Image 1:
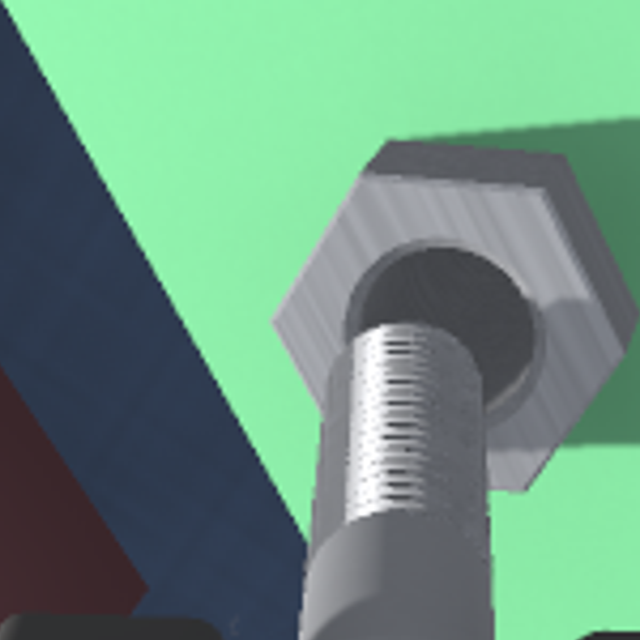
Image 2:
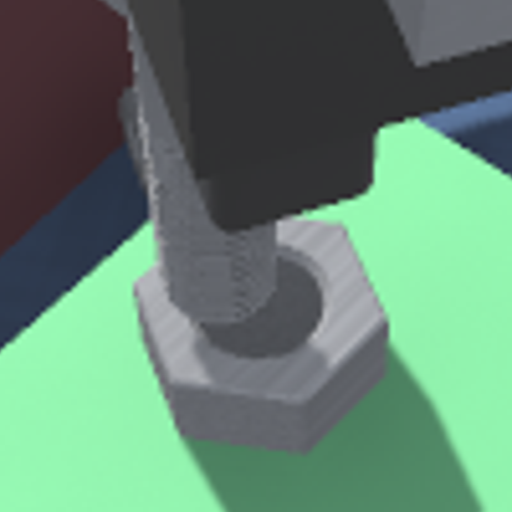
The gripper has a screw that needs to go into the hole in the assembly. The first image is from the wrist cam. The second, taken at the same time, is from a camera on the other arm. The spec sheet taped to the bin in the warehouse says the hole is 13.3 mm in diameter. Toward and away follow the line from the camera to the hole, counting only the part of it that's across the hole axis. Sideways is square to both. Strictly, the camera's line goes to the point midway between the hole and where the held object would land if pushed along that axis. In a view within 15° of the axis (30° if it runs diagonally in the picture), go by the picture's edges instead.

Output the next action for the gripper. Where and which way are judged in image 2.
Swing the screw's tail end 11 degrees away from the camera, pivoting on its tip. Shift the screw 0.0039 m right and 0.0014 m toward the camera. Then push it straight in.
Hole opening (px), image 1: (444, 339)
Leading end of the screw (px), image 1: (404, 394)
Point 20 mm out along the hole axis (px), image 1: (388, 435)
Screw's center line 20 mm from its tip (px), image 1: (401, 506)
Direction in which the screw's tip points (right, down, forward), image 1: [0.01, -0.53, 0.85]
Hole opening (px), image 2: (259, 299)
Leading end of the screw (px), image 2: (218, 275)
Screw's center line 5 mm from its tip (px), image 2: (217, 252)
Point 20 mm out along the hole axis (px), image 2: (248, 171)
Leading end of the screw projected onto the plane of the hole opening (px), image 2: (220, 292)
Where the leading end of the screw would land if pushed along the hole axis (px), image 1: (412, 381)
